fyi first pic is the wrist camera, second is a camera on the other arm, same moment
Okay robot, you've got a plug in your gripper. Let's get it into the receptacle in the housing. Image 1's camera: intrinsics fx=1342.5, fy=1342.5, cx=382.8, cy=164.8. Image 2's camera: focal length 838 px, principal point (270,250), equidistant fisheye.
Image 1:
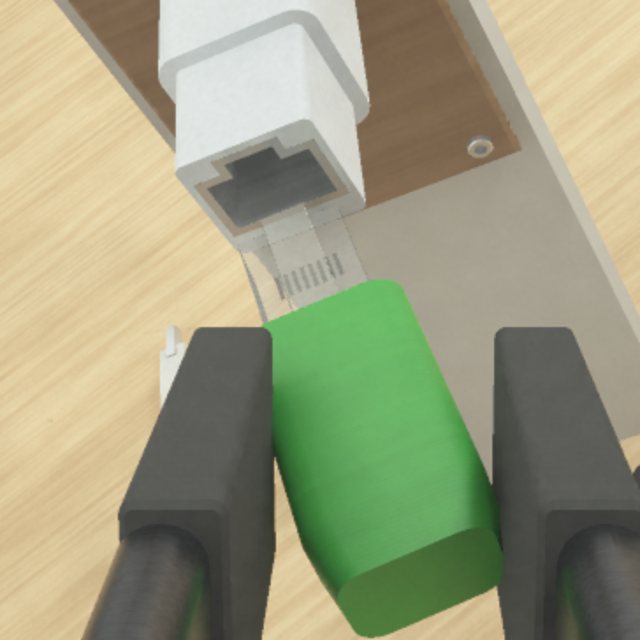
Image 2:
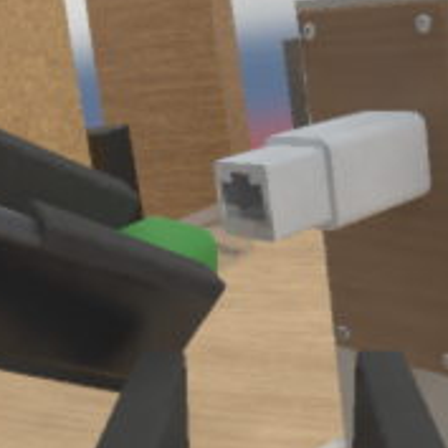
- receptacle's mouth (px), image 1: (272,189)
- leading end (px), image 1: (295,243)
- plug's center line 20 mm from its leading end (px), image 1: (344,373)
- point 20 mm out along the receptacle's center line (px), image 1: (281,332)
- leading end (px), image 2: (231,230)
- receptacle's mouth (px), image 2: (243,201)
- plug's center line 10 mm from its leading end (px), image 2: (199,245)
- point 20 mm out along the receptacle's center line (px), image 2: (163,227)
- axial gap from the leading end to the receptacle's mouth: 4.1 mm
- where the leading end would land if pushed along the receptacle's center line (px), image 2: (247,225)
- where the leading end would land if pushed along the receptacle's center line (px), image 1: (293,216)
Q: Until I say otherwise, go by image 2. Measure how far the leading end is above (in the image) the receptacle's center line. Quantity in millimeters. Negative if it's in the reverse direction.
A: -4.8
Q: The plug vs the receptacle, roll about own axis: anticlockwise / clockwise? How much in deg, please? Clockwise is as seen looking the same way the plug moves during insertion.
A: 9.6 deg clockwise
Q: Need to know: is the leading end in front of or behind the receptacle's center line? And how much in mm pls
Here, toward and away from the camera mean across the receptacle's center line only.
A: 1.5 mm behind
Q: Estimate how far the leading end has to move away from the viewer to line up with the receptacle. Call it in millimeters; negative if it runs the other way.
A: -1.5
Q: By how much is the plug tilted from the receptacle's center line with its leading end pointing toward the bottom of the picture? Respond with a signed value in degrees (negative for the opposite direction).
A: -3.2
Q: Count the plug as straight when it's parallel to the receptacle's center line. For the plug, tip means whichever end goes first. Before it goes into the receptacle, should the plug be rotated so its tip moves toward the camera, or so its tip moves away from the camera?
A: It should be rotated so its tip moves toward the camera.
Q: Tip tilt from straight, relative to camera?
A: 11.9° away from the camera.
